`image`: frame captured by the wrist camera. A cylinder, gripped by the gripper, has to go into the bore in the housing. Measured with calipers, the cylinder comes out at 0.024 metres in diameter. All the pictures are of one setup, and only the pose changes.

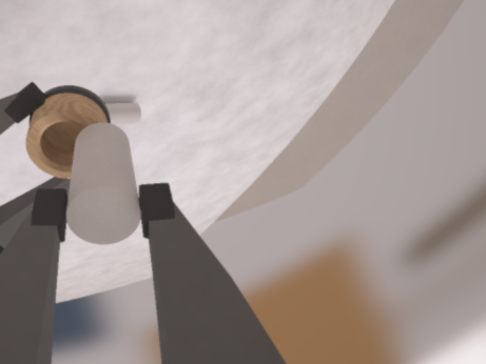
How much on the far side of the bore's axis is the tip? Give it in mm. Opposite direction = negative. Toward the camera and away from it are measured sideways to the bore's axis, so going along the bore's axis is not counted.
-2.1
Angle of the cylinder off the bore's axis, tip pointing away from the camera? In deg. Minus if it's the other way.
7

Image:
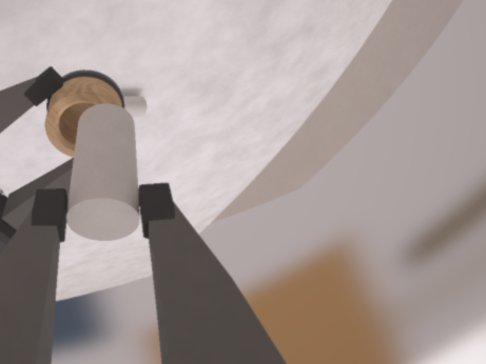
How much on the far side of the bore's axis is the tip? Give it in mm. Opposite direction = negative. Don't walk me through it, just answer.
-8.7
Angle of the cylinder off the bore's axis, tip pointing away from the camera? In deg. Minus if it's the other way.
-8

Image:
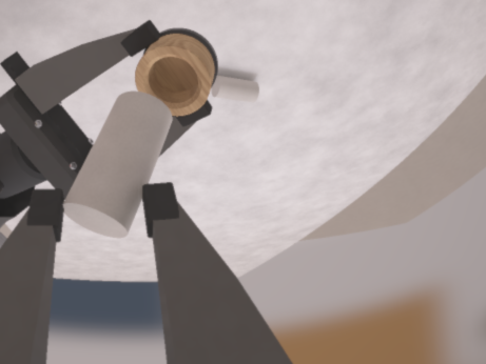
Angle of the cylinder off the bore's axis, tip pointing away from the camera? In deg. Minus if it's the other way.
-20

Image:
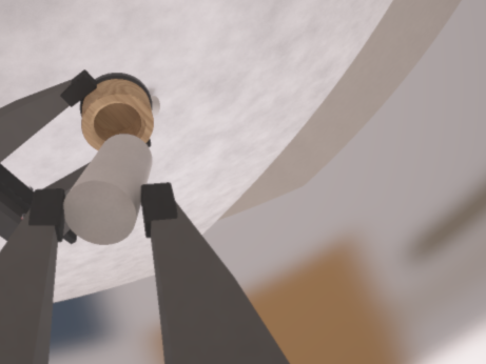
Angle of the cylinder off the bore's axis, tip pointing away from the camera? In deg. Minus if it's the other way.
17

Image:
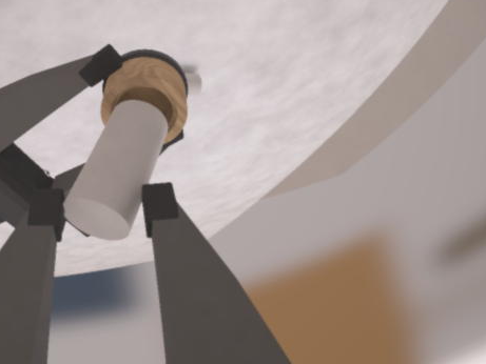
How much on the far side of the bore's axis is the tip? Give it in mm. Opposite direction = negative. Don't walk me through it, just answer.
1.4
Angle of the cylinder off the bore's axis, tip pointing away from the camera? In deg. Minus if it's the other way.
-9

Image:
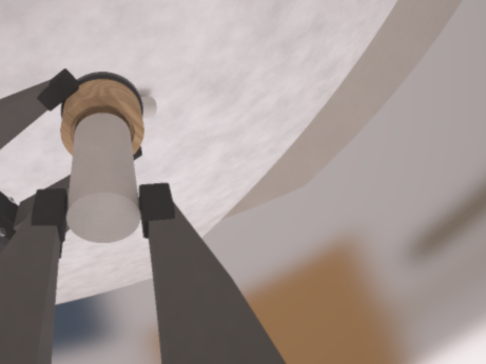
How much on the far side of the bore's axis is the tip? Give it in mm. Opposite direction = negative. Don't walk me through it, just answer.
0.0
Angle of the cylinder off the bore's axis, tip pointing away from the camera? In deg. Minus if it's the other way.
0

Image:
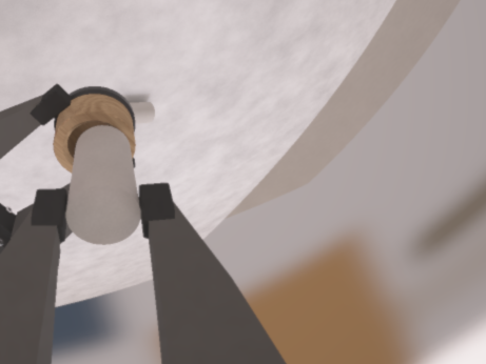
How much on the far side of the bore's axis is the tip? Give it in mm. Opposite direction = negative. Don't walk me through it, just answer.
-0.4
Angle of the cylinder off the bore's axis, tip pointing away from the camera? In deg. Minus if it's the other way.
10

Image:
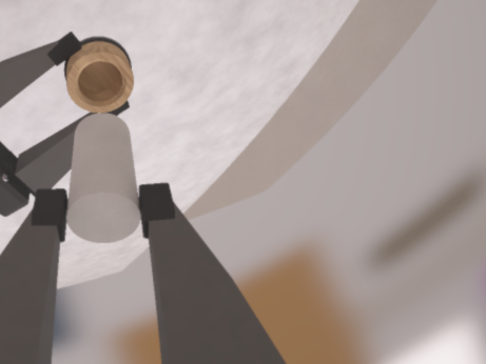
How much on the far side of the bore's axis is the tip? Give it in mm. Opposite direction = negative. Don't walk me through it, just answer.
2.6
